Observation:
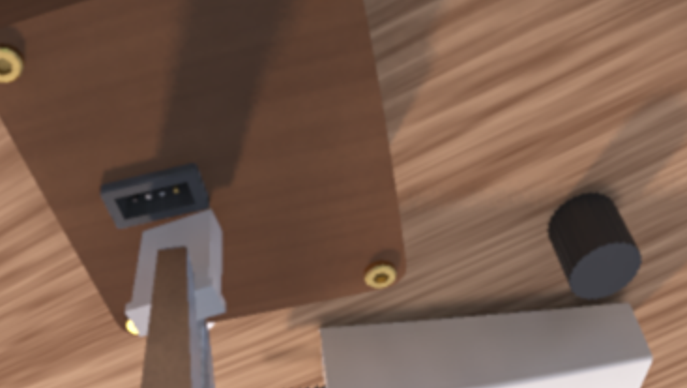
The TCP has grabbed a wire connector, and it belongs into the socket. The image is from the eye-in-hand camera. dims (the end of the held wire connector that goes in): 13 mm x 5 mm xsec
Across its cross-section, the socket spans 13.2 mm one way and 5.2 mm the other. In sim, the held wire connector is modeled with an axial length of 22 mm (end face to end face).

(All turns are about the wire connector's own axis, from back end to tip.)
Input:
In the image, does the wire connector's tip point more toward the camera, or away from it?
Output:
Away
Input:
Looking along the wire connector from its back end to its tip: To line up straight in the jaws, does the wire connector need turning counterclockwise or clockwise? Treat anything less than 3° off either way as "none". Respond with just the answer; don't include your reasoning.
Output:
Clockwise
